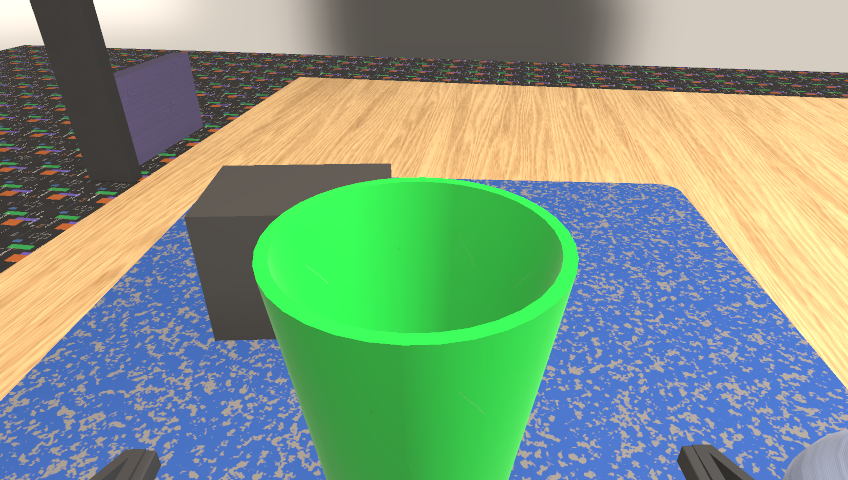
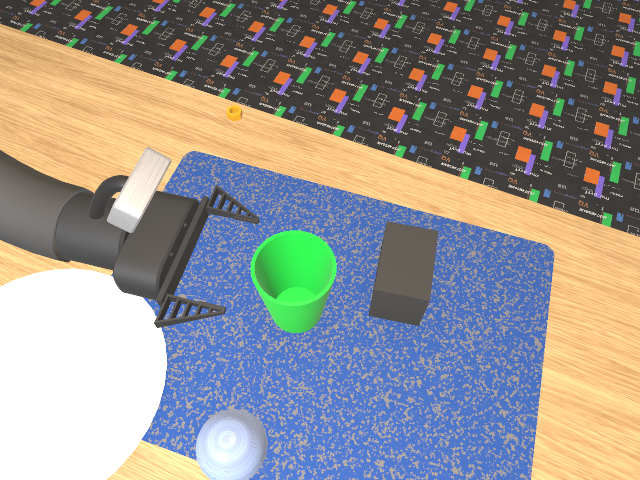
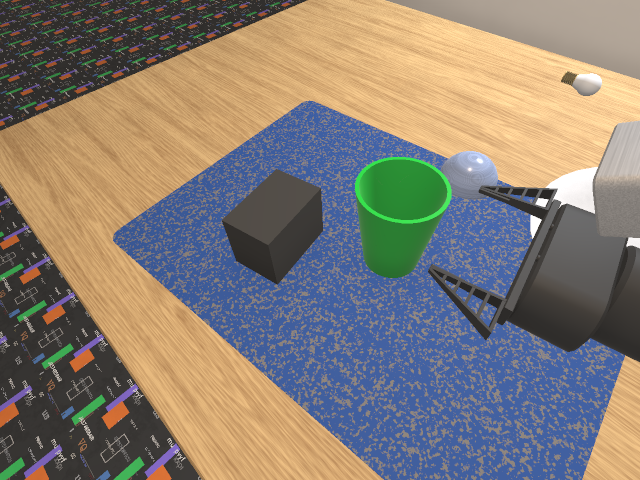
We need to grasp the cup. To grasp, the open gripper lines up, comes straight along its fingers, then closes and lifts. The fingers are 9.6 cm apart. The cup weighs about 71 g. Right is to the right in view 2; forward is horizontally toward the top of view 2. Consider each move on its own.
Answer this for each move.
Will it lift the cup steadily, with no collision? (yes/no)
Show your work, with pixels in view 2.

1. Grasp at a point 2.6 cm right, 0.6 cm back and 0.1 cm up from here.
Open fingertips: [254, 313] and [283, 228]
Their height above the table: 8.1 cm
Way in: clear.
The fingers overlap it by 1.3 cm from their tips.
They meet a corner or a slope.
That's too steep for friction to hold.
Answer: no

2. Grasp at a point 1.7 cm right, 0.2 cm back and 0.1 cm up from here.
Open fingertips: [244, 309] and [274, 224]
Their height above the table: 8.1 cm
Way in: clear.
The fingers overlap it by 0.3 cm from their tips.
They meet a corner or a slope.
That's too steep for friction to hold.
Answer: no
